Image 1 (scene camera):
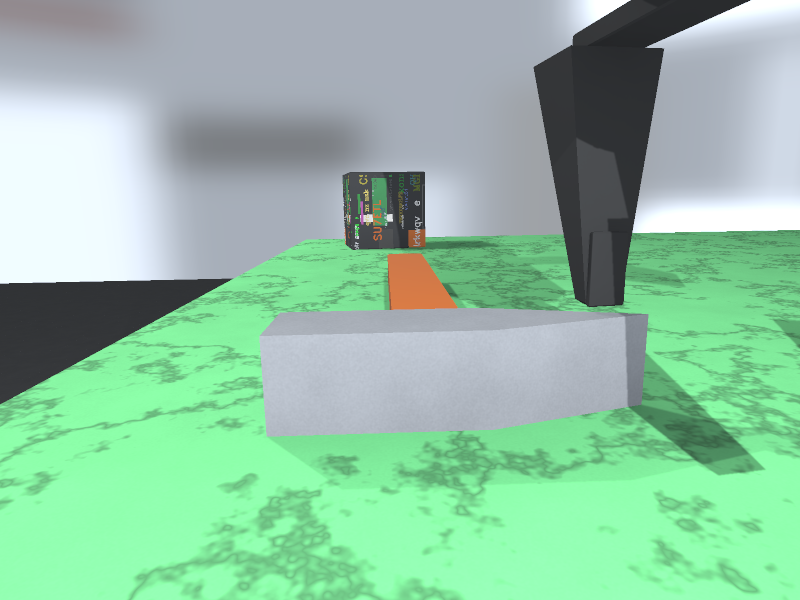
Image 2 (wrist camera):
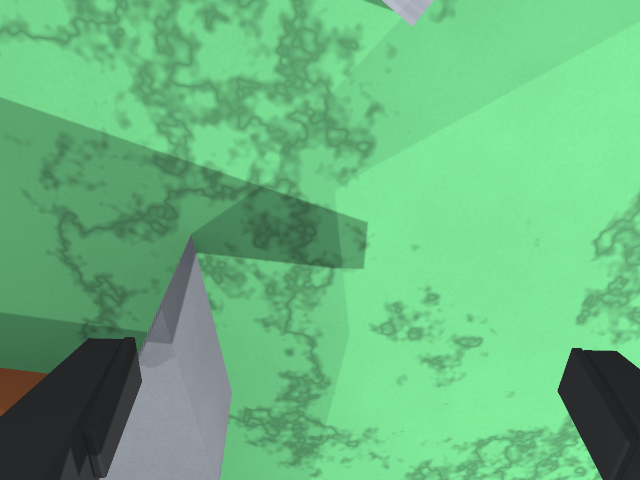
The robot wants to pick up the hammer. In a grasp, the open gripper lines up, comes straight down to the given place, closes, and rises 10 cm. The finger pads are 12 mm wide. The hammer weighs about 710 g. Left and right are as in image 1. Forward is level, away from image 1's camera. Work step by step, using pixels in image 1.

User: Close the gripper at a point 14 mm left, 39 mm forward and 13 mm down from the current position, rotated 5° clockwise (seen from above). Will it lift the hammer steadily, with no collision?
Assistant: Open fingertips: (537, 319) and (666, 405)
Their height above the table: 18 mm
Way in: clear.
The fingers overlap it by 12 mm from their tips.
Width at the pads: 14 mm
Once gripped, the pads press on it about 15° from head-on.
Weight: about 710 g
Center of mass: (422, 352), 52 mm horizontally from the middle of where it's gripped
That's more twist than the pads can resist.
Answer: No.
